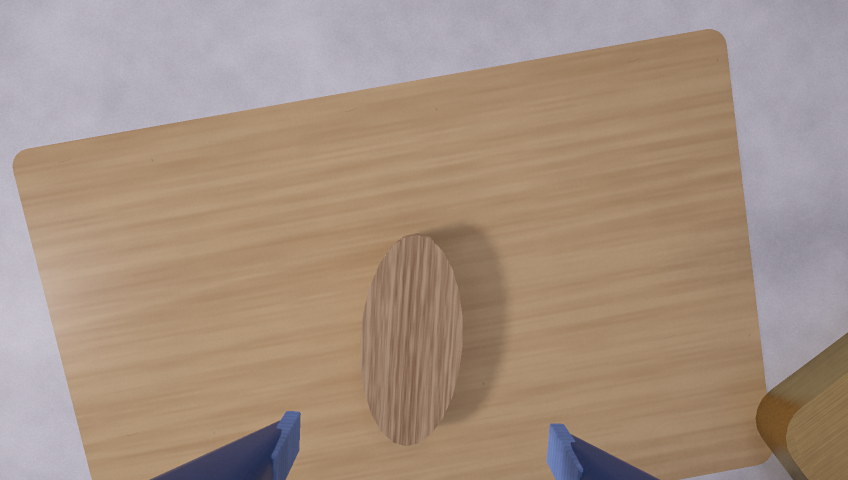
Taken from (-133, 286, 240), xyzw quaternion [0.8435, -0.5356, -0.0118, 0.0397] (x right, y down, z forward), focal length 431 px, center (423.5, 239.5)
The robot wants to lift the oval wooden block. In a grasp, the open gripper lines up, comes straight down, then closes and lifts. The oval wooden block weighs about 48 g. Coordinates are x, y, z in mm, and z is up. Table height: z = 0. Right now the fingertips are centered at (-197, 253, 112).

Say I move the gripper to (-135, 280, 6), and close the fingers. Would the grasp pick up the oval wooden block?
No

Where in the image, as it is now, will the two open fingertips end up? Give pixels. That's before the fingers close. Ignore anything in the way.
(352, 209) and (493, 218)

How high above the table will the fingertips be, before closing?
6 mm

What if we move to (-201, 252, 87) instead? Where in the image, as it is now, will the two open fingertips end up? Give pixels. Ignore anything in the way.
(314, 407) and (523, 416)

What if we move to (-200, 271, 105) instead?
(250, 405) and (487, 416)

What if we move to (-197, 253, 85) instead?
(319, 394) and (525, 404)

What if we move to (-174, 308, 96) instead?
(189, 280) and (419, 292)
